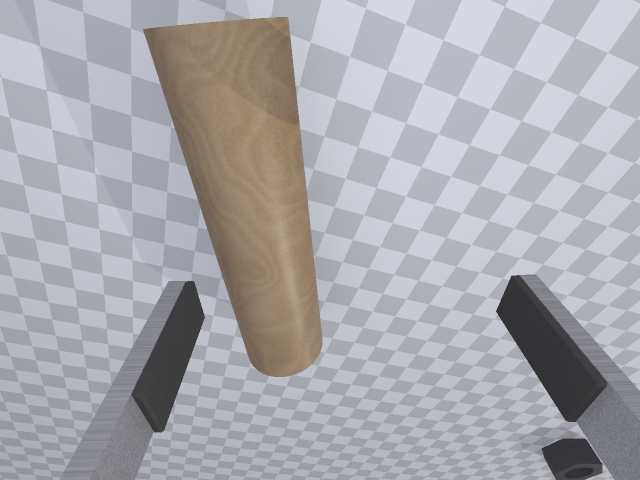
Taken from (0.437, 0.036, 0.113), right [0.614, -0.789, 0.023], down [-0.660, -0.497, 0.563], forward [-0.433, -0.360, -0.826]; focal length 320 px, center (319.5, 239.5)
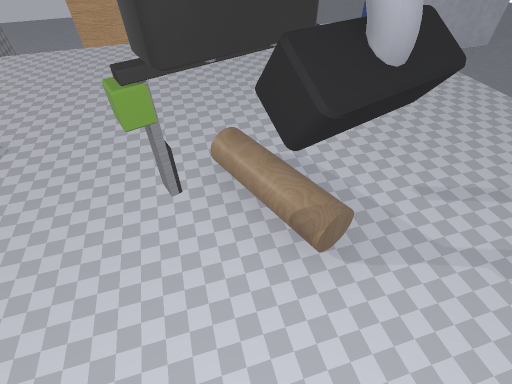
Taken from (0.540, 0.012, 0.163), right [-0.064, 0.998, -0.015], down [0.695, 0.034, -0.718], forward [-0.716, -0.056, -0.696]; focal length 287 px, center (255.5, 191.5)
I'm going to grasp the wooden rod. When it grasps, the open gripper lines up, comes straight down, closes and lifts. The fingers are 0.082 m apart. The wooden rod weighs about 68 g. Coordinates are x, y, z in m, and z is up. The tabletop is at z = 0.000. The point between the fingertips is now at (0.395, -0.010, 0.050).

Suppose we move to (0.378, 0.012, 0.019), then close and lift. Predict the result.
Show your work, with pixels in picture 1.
Open fingertips: (144, 236) and (380, 233)
Their height above the table: 0.019 m
Way in: clear.
The fingers overlap it by 0.015 m from their tips.
Width at the pads: 0.034 m
Once gripped, the pads press on it about 5° from head-on.
Weight: about 68 g
Center of mass: (261, 231), 0.001 m horizontally from the middle of where it's gripped
The pads can hold that.
Answer: It's held firmly, and lifts cleanly.
